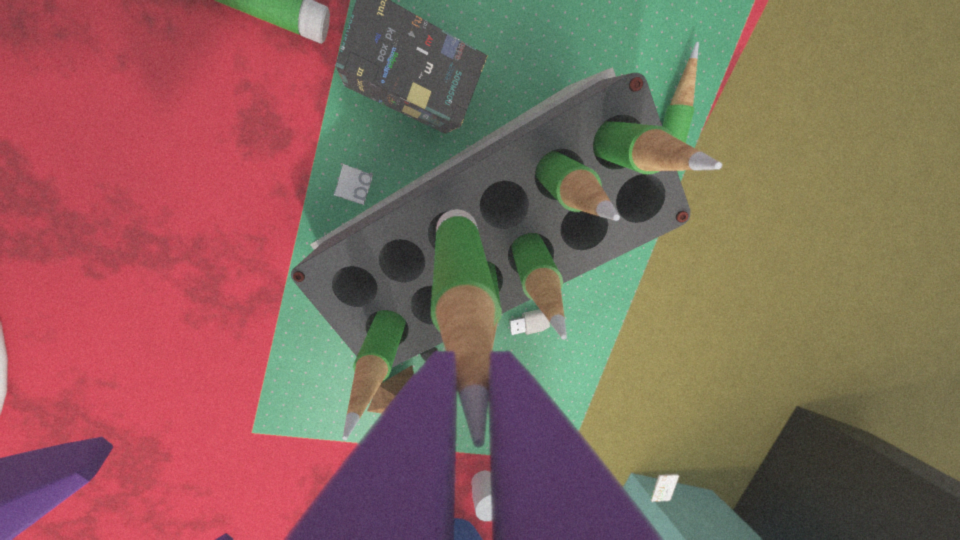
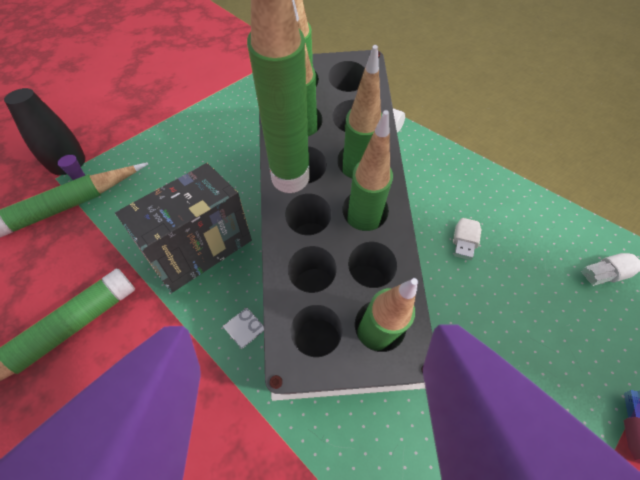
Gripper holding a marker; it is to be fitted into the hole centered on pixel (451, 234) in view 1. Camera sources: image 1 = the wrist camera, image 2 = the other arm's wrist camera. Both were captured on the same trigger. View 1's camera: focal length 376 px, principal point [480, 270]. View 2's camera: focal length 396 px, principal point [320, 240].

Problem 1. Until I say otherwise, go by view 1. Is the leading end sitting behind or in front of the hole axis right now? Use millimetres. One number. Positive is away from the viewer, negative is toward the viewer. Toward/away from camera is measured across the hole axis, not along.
-11.2
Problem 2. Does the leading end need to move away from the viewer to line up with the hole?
Yes
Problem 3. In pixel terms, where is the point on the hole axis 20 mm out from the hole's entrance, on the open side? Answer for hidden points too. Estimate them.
[449, 246]
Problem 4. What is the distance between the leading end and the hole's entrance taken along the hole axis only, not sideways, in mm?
25.5 mm
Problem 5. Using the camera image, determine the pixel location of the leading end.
[456, 228]
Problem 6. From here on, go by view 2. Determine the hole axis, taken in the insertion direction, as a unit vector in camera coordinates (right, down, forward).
[0.01, 0.37, 0.93]
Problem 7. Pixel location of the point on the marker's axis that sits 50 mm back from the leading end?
[282, 105]
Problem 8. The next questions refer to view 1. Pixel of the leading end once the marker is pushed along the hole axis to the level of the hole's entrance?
[458, 214]
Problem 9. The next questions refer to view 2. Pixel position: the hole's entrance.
[308, 214]
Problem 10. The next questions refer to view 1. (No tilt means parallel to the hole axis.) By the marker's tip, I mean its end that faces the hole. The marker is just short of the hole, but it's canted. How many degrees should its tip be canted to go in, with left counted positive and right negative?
-4°
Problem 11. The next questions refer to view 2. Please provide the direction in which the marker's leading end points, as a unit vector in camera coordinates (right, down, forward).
[-0.01, 0.42, 0.91]
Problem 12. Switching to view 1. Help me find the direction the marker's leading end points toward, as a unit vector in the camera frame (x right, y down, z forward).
[-0.09, -0.39, 0.92]
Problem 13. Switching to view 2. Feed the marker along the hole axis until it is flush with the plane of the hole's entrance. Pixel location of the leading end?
[294, 201]
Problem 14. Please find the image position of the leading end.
[290, 178]
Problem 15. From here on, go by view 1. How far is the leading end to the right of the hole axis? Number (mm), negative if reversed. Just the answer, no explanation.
+2.2
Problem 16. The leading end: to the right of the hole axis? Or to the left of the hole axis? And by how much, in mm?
Right, 2.2 mm
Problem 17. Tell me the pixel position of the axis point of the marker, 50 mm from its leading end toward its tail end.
[461, 270]
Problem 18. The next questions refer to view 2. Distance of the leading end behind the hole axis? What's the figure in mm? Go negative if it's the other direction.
+9.2
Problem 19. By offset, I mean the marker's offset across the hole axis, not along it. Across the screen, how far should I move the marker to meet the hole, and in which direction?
6.9 mm to the right
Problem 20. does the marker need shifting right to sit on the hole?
yes
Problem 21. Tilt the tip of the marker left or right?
Right
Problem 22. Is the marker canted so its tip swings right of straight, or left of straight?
Left
